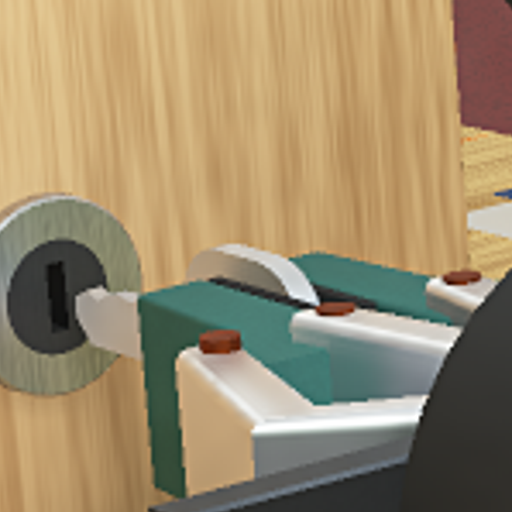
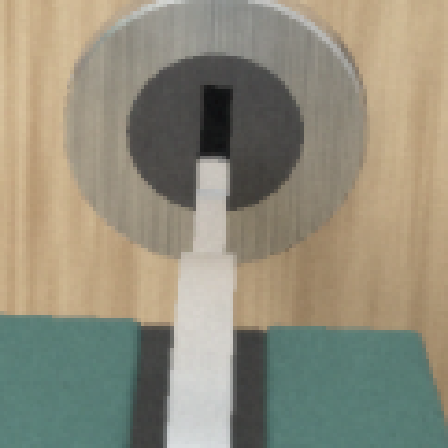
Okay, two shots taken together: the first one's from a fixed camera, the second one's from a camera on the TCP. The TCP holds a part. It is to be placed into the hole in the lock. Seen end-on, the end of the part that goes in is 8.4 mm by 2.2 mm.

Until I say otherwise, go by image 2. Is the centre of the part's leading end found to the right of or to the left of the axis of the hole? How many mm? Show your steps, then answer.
Tip at [213, 172], hole at [215, 134]
Gap along the axis ≈ 6.1 mm
Pushed straight in, it lands at [214, 134]
Its miss has a component of 0.3 px left
Scale that way ≈ 12.32 px/mm
Offset = 0.3 / 12.32 = 0.0 mm
Answer: 0.0 mm
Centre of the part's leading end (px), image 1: [83, 305]
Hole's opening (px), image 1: [57, 297]
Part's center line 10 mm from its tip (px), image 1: [127, 319]
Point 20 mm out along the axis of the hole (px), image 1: [145, 324]
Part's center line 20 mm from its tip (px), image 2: [204, 324]
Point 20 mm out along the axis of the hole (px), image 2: [208, 273]
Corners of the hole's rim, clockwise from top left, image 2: [202, 85], [233, 86], [228, 182], [197, 180]
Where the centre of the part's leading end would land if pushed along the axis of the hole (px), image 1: [57, 297]
